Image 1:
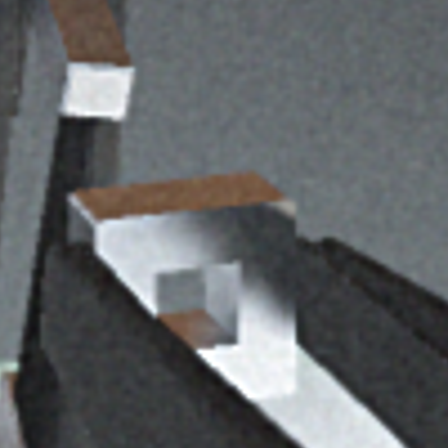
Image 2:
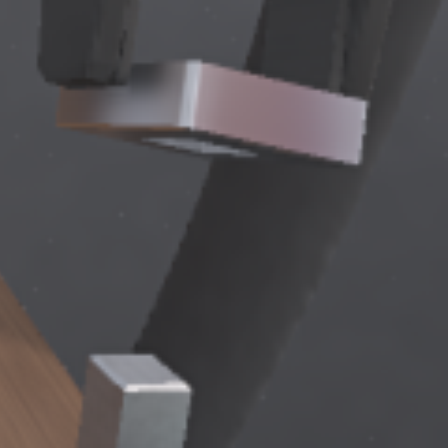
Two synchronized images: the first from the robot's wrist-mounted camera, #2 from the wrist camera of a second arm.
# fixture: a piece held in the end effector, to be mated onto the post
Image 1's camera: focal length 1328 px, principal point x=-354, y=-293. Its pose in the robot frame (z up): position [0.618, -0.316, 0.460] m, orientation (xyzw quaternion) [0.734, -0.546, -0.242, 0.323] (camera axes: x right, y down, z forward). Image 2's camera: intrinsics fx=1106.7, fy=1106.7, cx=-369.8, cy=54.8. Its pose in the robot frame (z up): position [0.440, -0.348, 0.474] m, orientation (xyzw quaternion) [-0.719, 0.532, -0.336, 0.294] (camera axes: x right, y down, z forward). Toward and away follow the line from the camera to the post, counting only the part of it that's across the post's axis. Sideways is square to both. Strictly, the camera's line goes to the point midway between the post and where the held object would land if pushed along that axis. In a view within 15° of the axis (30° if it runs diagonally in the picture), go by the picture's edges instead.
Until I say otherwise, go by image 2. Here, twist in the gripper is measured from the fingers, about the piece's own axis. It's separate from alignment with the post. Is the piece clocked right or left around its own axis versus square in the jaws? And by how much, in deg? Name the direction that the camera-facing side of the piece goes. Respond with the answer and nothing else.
right, 6°
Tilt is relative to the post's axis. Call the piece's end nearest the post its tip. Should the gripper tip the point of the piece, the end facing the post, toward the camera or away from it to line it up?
Away from it
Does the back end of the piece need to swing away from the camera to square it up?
No
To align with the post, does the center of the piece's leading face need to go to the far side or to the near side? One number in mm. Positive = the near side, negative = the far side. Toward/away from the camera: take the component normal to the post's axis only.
-1.0
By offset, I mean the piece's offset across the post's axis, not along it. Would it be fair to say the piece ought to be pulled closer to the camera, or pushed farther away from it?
pushed
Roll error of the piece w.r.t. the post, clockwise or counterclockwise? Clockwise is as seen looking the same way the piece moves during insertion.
counterclockwise
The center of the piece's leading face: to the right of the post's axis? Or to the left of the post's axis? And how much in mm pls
right, 1.9 mm
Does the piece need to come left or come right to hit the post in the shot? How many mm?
Left, 1.9 mm
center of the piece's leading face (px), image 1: x=164, y=273
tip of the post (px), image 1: x=97, y=93
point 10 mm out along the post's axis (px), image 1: x=122, y=162
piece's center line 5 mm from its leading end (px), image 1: x=195, y=306
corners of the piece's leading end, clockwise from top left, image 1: x=66, y=190, x=258, y=168, x=259, y=354, x=71, y=378
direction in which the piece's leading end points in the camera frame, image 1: [-0.11, -0.11, 0.99]
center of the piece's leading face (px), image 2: x=196, y=146
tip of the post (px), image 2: x=139, y=368
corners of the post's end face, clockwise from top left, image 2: x=95, y=355, x=150, y=354, x=185, y=383, x=127, y=384
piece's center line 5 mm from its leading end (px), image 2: x=205, y=88
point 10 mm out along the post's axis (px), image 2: x=154, y=264
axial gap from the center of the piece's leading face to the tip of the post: 21.5 mm
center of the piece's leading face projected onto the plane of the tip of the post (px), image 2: x=161, y=378
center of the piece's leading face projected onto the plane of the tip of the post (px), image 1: x=104, y=109
